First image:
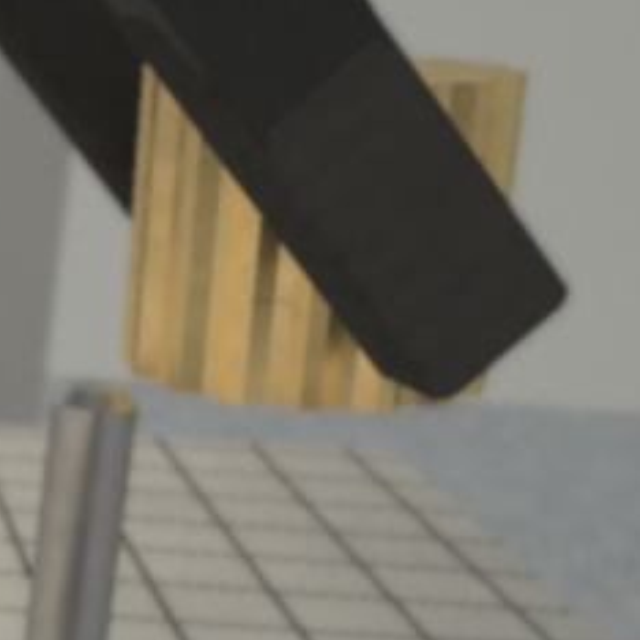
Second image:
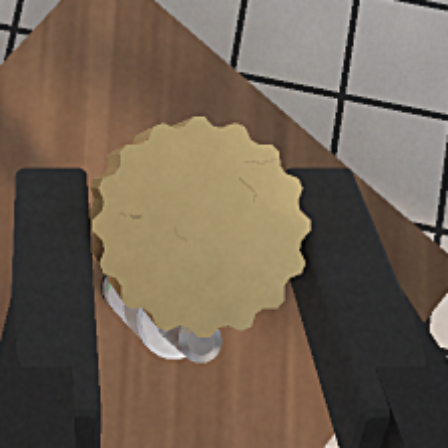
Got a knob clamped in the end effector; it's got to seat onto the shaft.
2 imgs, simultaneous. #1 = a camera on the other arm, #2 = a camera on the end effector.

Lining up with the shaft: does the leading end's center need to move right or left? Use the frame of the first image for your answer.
Left

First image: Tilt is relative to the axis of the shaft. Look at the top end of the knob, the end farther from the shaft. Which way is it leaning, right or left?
Left

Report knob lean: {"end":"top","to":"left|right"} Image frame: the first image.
{"end":"top","to":"left"}

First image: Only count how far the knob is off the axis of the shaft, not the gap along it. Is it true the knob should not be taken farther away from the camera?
Yes

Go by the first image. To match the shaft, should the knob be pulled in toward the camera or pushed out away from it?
Pulled in
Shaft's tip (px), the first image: [97, 386]
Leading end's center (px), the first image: [300, 369]
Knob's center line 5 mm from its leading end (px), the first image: [308, 292]
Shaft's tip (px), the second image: [201, 341]
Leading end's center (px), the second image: [175, 218]
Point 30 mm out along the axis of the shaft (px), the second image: [257, 379]
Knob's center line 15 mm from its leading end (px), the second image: [195, 223]
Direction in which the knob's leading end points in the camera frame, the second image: [0.00, 0.13, 0.99]
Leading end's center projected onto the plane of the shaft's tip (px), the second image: [174, 218]
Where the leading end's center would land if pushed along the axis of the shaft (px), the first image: [298, 380]

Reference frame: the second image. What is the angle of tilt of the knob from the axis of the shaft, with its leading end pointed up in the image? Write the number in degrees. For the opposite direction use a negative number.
3

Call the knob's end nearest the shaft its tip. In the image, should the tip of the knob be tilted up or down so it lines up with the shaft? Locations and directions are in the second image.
down
